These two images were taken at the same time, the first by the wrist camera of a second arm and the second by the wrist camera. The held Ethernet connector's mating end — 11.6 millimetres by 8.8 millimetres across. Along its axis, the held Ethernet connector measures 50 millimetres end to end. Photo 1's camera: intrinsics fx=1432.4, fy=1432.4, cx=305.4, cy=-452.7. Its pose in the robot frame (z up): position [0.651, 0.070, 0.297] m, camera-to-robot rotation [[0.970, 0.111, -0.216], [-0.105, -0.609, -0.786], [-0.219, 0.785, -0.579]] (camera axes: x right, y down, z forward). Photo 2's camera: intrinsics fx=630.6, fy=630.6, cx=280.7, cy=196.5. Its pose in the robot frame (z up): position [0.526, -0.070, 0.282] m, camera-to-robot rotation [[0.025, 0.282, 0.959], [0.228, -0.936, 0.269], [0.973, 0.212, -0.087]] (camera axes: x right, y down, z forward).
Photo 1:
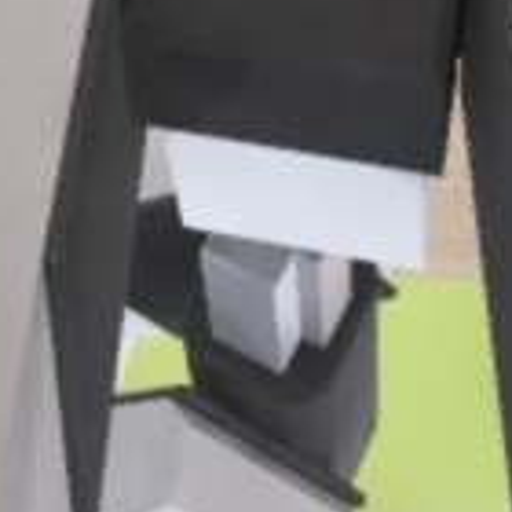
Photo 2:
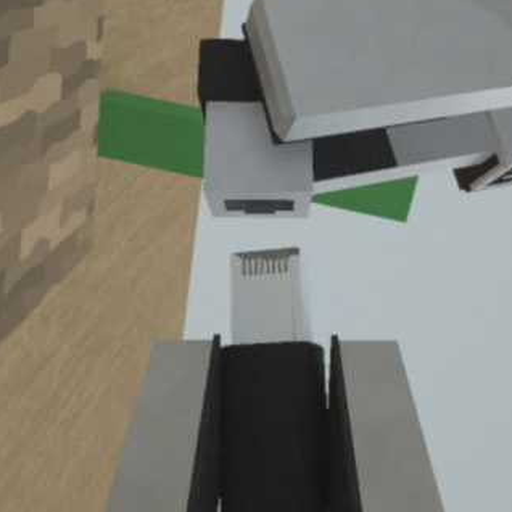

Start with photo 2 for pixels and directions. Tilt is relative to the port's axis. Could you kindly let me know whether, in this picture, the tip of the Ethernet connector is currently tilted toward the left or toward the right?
The tip is tilted toward the left.

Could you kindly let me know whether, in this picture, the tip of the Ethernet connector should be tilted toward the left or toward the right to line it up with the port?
The tip should be tilted toward the right.

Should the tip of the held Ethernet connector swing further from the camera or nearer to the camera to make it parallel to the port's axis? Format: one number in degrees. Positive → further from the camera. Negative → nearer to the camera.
-1

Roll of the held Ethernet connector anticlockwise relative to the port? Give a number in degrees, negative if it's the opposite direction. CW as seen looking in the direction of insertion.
16

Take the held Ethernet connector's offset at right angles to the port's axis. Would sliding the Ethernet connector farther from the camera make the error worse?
No

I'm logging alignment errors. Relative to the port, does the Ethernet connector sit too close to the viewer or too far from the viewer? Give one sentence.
It sits too close to the viewer.
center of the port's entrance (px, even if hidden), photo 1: [326, 129]
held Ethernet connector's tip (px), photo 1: [272, 204]
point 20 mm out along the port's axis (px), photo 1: [336, 249]
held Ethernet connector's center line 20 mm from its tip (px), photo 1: [282, 320]
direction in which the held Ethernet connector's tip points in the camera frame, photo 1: [-0.03, -0.79, -0.61]
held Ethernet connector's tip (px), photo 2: [269, 253]
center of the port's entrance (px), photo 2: [259, 205]
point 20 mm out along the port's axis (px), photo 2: [257, 319]
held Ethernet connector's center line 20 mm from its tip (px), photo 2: [273, 378]
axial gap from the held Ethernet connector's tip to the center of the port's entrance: 9.5 mm
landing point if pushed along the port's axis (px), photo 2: [270, 198]
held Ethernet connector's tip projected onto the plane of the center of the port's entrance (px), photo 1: [264, 144]
